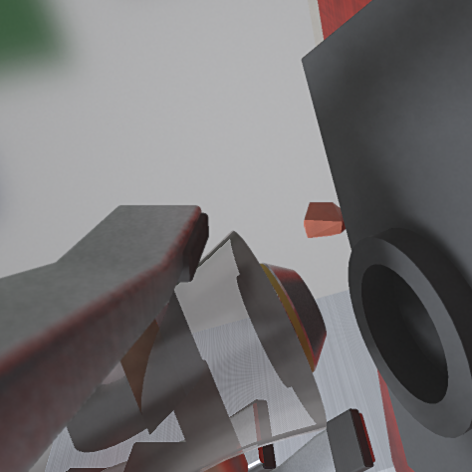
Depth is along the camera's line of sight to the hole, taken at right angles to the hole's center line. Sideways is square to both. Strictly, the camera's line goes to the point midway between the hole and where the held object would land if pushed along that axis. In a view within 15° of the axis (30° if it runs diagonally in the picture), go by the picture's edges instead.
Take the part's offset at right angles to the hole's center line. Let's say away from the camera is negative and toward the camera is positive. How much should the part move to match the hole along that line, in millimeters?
+15 mm
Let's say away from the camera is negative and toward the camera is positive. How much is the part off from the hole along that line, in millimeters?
-15 mm
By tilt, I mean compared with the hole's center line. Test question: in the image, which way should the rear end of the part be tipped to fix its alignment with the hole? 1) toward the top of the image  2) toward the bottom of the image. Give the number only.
1
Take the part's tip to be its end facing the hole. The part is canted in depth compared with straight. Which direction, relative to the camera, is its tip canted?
Toward the camera
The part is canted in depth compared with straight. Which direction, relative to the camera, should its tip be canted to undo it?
Away from the camera
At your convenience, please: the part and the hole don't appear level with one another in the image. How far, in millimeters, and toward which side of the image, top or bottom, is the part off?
Toward the top, 13 mm
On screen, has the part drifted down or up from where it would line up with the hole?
Up
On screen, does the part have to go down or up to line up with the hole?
Down
